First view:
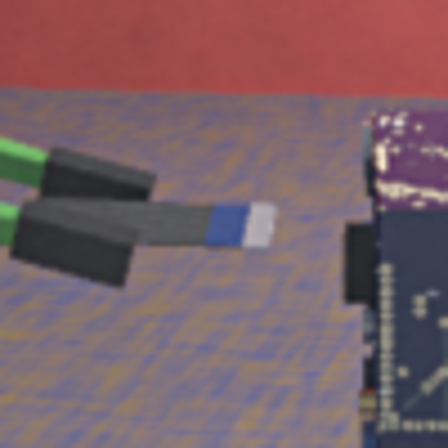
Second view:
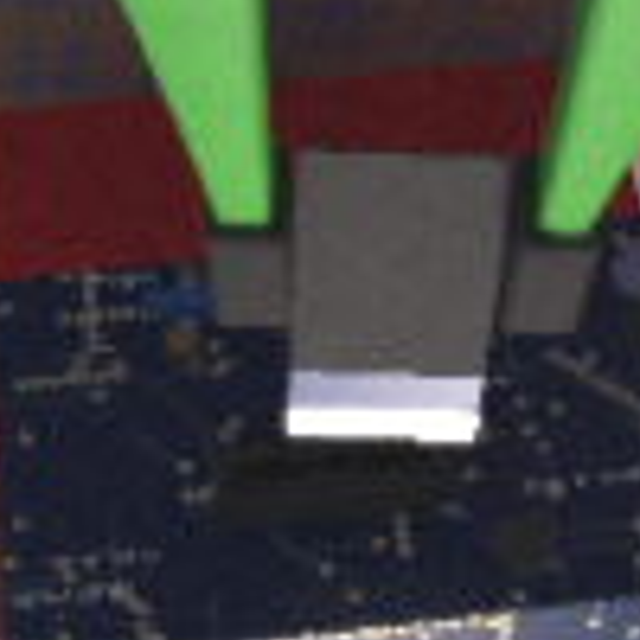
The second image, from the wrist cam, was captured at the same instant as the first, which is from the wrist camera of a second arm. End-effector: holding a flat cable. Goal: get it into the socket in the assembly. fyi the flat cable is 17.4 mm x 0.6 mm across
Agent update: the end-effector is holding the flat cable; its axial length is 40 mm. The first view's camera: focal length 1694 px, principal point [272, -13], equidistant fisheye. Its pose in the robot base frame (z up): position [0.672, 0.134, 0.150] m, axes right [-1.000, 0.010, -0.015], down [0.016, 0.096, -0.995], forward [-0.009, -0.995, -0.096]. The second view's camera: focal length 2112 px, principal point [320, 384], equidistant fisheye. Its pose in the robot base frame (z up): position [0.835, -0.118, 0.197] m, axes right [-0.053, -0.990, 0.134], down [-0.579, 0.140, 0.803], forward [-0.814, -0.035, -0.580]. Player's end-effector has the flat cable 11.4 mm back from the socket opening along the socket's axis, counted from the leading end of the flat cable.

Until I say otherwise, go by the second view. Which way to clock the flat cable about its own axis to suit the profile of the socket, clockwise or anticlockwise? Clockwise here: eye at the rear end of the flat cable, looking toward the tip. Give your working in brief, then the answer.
Across its tip, its midline runs from [289, 429] to [471, 435]
Matched to the socket, that would run from [290, 441] to [469, 424]
So it's rolled about 9° clockwise
Final answer: Anticlockwise

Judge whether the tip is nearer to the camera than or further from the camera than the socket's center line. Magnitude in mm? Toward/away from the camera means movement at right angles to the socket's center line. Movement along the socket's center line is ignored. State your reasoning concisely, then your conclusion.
The second view: tip at [380, 432], socket at [333, 462]
The first view: tip at [272, 226], socket at [343, 261]
Let g be the gap along the axis, d the offset away from the second view's camera, and s the offset to the right in the second view
s ≈ 4.5 mm
In the second view it looks 2.8 mm out along the axis: 0.56 g + 0.83 d - 0.02 s = 2.8
In the first view it looks 11.4 mm out along the axis: 1.0 g - 0.01 s = 11.4
Solving: g = 11.4 mm, d = -4.2 mm
Final answer: Nearer, 4.2 mm

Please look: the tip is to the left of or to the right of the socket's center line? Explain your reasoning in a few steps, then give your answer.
Tip at [380, 432], socket at [333, 462]
Gap along the axis ≈ 11.4 mm
Pushed straight in, it lands at [377, 498]
Its miss has a component of 45.0 px to the right
Scale that way ≈ 10.09 px/mm
Offset = 45.0 / 10.09 = 4.5 mm
Final answer: Right
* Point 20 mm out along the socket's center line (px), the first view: [217, 261]
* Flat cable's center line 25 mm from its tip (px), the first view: [118, 221]
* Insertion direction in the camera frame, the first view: [1.00, -0.01, -0.05]
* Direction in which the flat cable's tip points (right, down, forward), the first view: [1.00, 0.02, -0.07]
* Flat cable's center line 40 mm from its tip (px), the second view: [407, 155]
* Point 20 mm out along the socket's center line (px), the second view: [335, 341]
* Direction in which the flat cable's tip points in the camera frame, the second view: [-0.03, 0.57, 0.82]
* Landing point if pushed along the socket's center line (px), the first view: [343, 226]

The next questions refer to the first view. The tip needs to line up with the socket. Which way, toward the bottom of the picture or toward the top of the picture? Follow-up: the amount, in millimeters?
Down, 5.6 mm

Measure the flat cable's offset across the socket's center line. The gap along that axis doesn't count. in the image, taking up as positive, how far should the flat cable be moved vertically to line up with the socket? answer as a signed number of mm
-5.6 mm
